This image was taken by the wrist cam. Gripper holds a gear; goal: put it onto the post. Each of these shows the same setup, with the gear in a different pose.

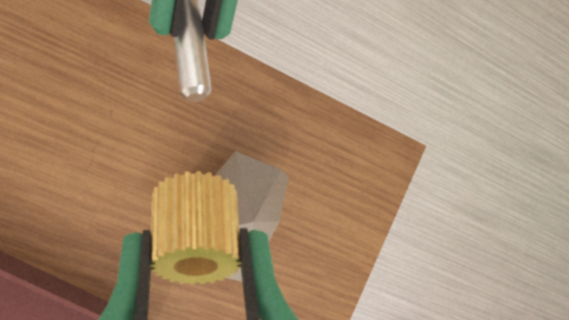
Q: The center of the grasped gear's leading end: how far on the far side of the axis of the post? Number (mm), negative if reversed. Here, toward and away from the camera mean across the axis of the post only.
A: 1

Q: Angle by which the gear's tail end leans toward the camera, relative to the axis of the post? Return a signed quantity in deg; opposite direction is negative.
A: 19

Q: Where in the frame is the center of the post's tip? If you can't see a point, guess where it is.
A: (196, 97)

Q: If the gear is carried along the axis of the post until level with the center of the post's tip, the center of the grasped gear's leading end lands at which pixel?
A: (182, 100)

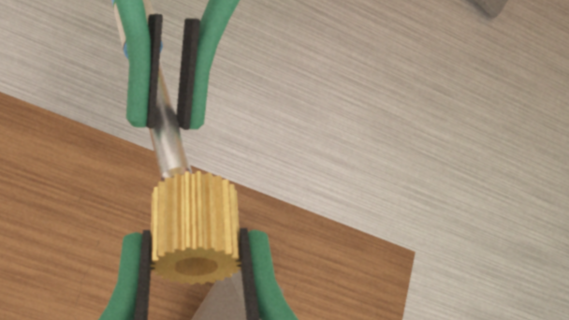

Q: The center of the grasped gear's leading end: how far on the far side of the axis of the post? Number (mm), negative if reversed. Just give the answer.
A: -3

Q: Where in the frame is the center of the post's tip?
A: (177, 180)

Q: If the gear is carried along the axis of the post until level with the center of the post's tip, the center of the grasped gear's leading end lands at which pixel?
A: (187, 171)
